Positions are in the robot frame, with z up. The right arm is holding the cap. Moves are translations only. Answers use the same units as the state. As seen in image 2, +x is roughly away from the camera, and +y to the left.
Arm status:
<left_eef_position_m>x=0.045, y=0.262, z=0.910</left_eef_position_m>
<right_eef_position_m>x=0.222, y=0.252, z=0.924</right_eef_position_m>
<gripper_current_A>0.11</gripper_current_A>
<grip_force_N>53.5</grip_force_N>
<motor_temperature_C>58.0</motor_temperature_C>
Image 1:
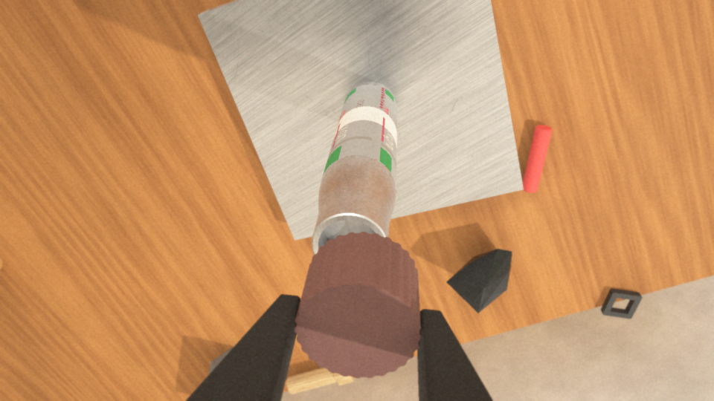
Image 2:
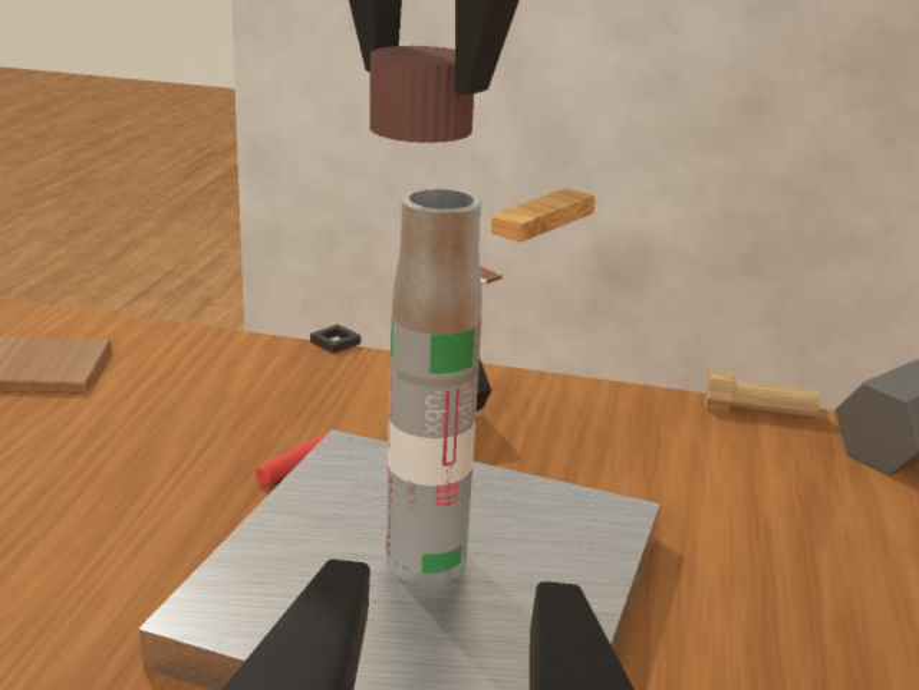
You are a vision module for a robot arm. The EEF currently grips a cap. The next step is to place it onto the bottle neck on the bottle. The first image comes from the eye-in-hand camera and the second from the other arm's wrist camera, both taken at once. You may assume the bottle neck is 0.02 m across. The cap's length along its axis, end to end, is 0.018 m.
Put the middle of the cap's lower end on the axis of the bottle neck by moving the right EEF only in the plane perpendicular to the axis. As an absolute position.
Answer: x=0.221, y=0.246, z=0.924

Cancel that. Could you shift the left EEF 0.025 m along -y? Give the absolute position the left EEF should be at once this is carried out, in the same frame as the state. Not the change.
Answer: x=0.045, y=0.237, z=0.910
